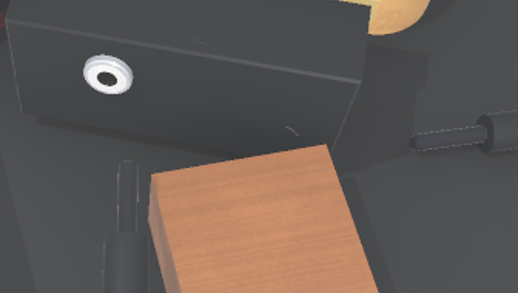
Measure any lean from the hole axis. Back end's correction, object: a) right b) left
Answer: b
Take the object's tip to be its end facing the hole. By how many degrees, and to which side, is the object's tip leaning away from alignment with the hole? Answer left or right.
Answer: 11 degrees, left
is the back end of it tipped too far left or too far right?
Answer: right
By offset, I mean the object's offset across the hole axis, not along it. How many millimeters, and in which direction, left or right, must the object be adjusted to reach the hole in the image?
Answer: 9 mm, left
